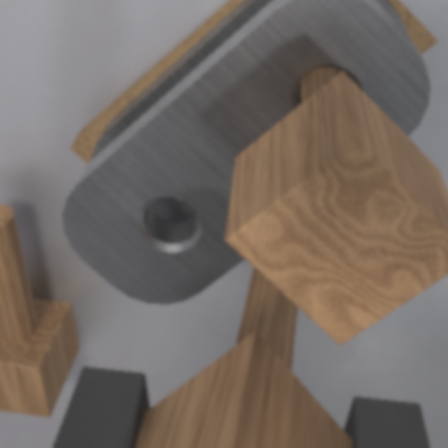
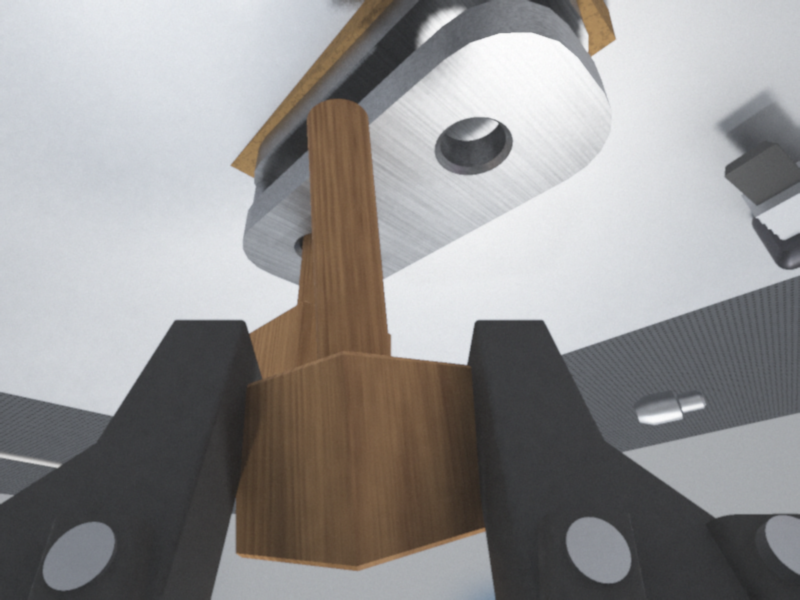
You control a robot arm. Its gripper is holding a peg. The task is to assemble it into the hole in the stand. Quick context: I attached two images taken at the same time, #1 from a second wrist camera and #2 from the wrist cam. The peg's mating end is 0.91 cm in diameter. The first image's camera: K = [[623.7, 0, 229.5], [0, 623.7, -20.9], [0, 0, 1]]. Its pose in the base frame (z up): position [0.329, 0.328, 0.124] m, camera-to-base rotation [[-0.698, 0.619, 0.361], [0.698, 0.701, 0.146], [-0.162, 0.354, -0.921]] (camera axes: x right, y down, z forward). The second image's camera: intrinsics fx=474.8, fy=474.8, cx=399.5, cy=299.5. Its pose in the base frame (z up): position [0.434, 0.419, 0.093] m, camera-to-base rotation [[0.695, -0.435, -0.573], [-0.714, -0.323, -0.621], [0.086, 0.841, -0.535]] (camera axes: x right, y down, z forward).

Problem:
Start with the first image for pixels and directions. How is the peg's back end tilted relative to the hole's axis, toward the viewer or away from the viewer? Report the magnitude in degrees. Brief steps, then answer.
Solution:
Tip at [278, 264]
30 mm back along its center line: [258, 383]
If it were straight, that would be at [275, 414]
The difference has a component of 24.3 px toward the viewer
At about 5.28 px/mm, that's 24.3 / 5.28 = 4.6 mm
Its back end leans asin(4.6 / 30) = 9° that way, so its tip points away from the viewer
Answer: Toward, 9°
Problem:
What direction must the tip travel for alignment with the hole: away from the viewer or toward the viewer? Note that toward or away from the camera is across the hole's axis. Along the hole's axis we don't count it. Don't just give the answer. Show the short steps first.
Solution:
The first image: tip at [278, 264], hole at [169, 224]
The second image: tip at [338, 121], hole at [473, 148]
Let g be the gap along the axis, d the offset away from the first image's camera, and s the offset to the right in the first image
s ≈ 21.7 mm
In the first image it looks 1.8 mm out along the axis: 0.63 g + 0.77 d - 0.1 s = 1.8
In the second image it looks -7.0 mm out along the axis: 0.71 g - 0.67 d - 0.22 s = -7.0
Solving: g = 1.0 mm, d = 4.4 mm
Answer: Toward
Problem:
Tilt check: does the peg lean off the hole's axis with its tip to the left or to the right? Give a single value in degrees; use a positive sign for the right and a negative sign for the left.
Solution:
6
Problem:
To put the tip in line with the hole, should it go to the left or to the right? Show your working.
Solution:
Tip at [278, 264], hole at [169, 224]
Gap along the axis ≈ 1.0 mm
Pushed straight in, it lands at [278, 261]
Its miss has a component of 112.8 px to the right
Scale that way ≈ 5.2 px/mm
Offset = 112.8 / 5.2 = 21.7 mm
Answer: Left
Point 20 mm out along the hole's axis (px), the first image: [147, 306]
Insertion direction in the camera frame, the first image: [0.09, -0.28, 0.95]
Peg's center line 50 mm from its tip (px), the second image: [362, 477]
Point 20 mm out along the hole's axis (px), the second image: [485, 250]
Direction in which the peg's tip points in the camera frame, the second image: [-0.10, -0.94, 0.32]
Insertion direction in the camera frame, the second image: [-0.01, -0.88, 0.47]
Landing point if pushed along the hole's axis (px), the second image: [338, 116]
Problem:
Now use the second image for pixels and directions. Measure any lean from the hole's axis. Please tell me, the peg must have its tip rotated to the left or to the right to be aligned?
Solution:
To the right.
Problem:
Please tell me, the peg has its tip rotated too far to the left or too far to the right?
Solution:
Too far to the left.
